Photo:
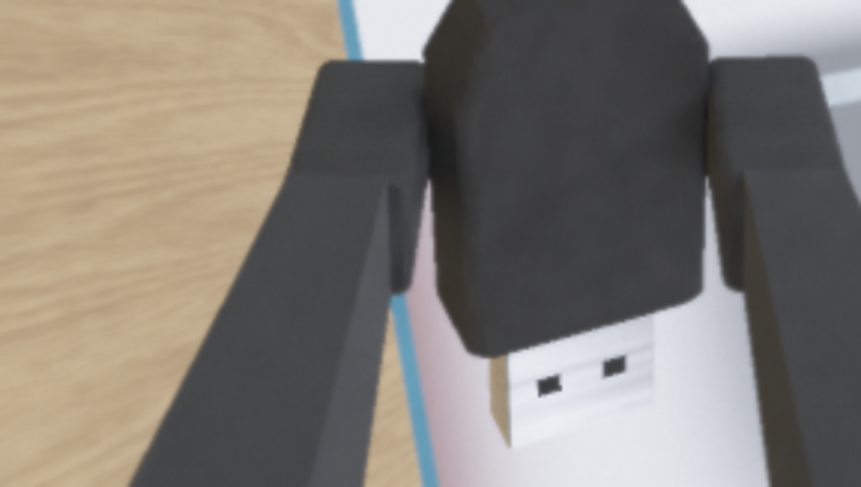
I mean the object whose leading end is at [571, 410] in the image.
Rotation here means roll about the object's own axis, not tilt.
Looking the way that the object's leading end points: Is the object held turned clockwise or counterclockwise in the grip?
Counterclockwise
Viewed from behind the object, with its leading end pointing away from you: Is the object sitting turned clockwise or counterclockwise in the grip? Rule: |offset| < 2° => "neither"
Counterclockwise
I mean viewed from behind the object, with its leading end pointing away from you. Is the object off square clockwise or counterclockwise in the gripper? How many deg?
Counterclockwise, 21.6°
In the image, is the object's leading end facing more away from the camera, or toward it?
Away
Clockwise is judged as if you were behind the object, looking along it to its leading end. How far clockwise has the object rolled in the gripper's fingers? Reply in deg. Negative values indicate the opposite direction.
-21.6
